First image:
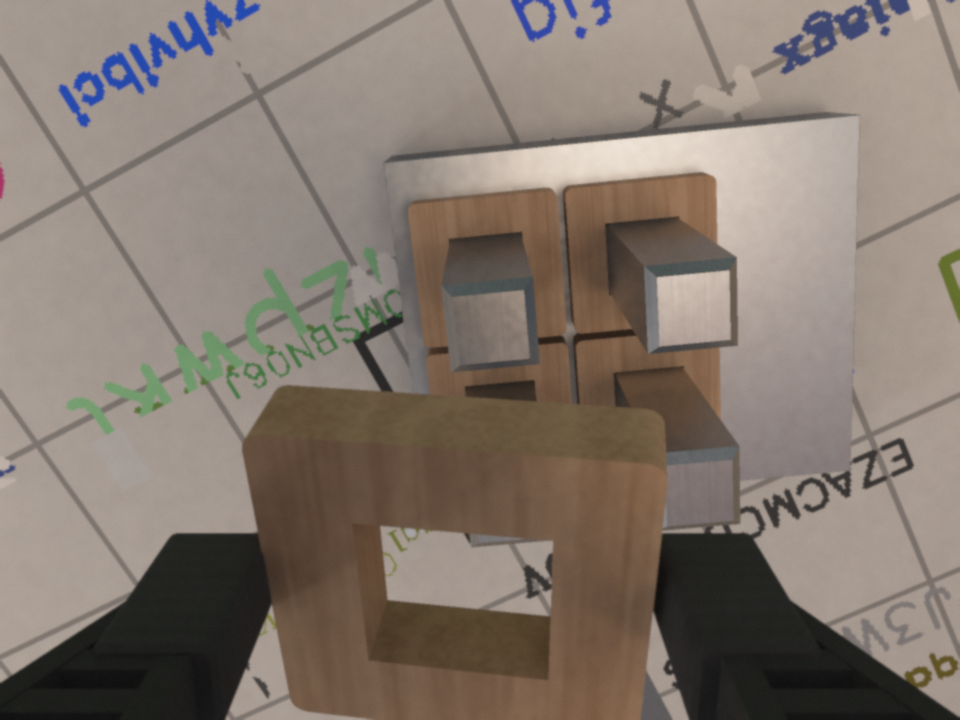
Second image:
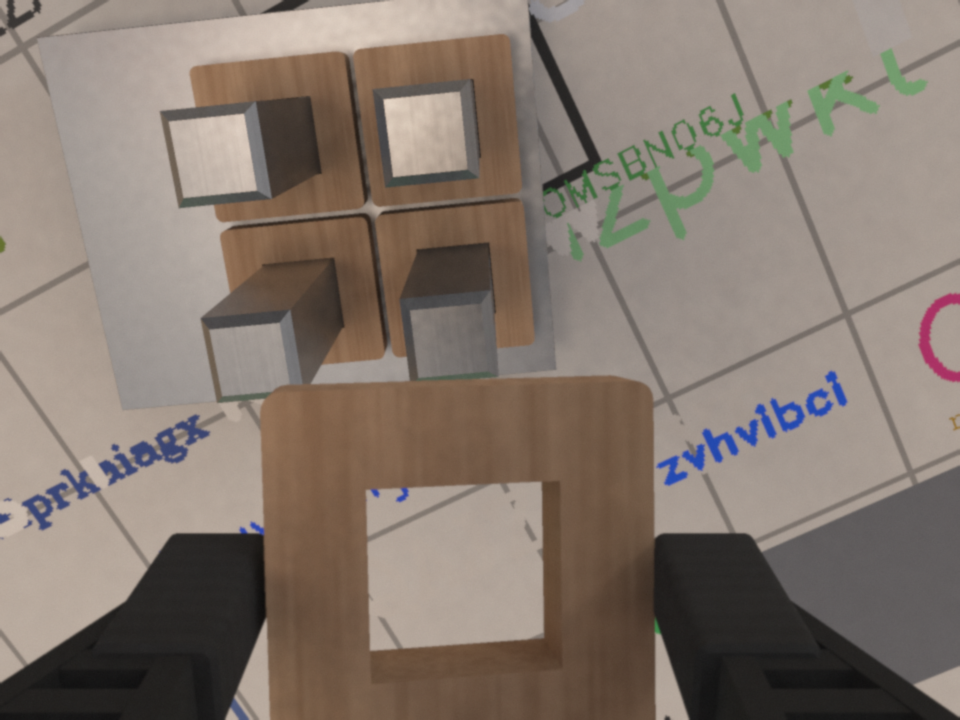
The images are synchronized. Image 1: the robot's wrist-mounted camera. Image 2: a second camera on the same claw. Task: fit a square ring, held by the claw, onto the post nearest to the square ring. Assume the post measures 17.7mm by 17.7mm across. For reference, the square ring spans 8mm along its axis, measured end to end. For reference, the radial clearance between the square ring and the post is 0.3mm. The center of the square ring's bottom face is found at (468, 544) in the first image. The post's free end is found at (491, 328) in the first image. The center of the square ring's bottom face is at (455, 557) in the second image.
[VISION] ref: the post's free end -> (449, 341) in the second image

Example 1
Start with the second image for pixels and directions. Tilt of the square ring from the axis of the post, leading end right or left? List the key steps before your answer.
Leading end at (455, 557)
10 mm back along its center line: (468, 586)
If it were straight, that would be at (453, 612)
The difference has a component of 13.4 px right
At about 10.76 px/mm, that's 13.4 / 10.76 = 1.2 mm
Its back end leans asin(1.2 / 10) = 7° that way, so its leading end points left
=> left
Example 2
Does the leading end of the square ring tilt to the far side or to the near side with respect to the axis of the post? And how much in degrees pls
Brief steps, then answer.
Leading end at (455, 557)
10 mm back along its center line: (468, 586)
If it were straight, that would be at (453, 612)
The difference has a component of 23.8 px to the near side
At about 9.43 px/mm, that's 23.8 / 9.43 = 2.5 mm
Its back end leans asin(2.5 / 10) = 14° that way, so its leading end points to the far side
=> far side, 14°
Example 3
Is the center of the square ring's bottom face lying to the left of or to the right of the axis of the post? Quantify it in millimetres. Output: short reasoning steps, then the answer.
Leading end at (455, 557), post at (449, 341)
Gap along the axis ≈ 83.8 mm
Pushed straight on, it lands at (467, 338)
Its miss has a component of 17.4 px right
Scale that way ≈ 5.16 px/mm
Offset = 17.4 / 5.16 = 3.4 mm
=> right, 3.4 mm
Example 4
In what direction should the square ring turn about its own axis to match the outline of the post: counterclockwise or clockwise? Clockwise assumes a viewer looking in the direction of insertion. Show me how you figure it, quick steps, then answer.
Across its leading end, its midline runs from (273, 568) to (628, 547)
Matched to the post, that would run from (274, 585) to (627, 530)
So it's rolled about 6° clockwise
=> counterclockwise
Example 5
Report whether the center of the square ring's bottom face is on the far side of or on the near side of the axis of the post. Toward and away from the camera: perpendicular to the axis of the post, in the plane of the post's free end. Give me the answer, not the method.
near side
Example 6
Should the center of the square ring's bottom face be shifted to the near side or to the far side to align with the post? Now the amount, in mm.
far side, 0.9 mm
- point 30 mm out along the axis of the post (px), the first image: (493, 376)
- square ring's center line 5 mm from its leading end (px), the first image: (460, 579)
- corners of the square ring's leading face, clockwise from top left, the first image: (271, 382), (666, 408), (636, 684), (315, 649)
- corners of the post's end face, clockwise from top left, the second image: (410, 310), (481, 303), (487, 371), (418, 378)
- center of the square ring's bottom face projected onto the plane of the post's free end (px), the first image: (473, 331)
